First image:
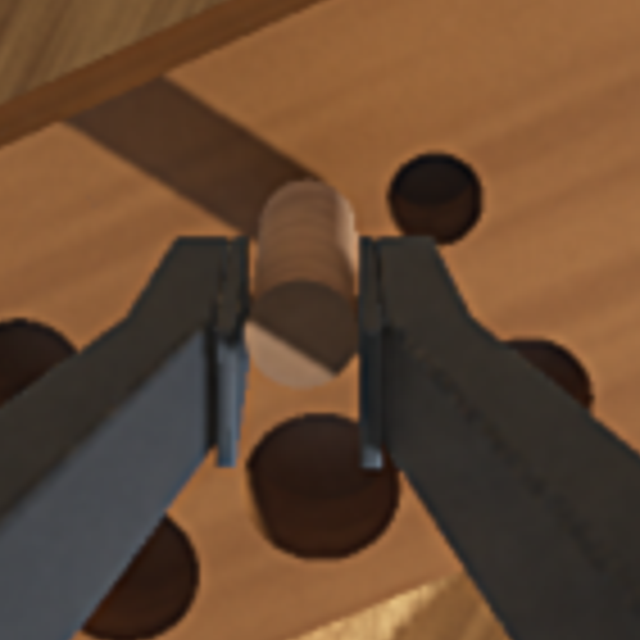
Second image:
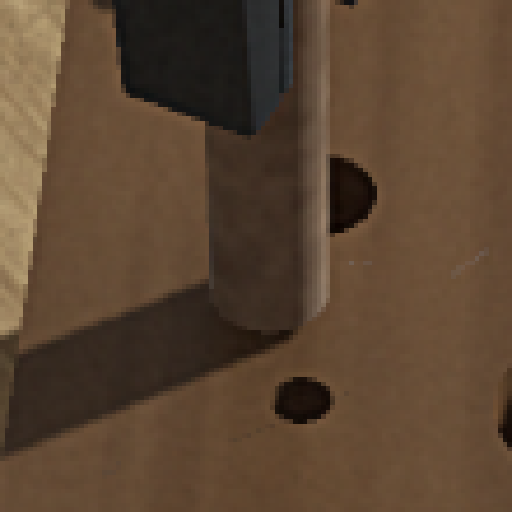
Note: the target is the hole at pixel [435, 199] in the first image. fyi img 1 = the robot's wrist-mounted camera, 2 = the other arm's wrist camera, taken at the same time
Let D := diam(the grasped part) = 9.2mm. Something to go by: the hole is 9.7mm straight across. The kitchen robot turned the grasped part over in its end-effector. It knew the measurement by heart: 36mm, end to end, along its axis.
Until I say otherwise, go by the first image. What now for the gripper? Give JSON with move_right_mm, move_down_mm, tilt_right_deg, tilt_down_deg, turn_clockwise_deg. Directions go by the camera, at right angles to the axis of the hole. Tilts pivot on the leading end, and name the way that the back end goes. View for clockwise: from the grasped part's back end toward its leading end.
{"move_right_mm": 12.5, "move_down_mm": -2.4, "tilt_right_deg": -1, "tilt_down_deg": 0, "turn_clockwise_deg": 0}
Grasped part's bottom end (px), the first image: (307, 226)
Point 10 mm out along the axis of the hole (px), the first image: (439, 224)
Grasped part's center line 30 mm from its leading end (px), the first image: (303, 312)
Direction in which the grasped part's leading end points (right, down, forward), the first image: [0.00, -0.28, 0.96]
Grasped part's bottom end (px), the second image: (269, 290)
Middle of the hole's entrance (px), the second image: (317, 194)
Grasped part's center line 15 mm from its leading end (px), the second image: (266, 145)
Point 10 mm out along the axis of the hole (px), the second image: (315, 100)
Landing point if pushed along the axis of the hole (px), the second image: (270, 301)
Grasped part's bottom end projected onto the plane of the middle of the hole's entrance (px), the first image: (308, 223)
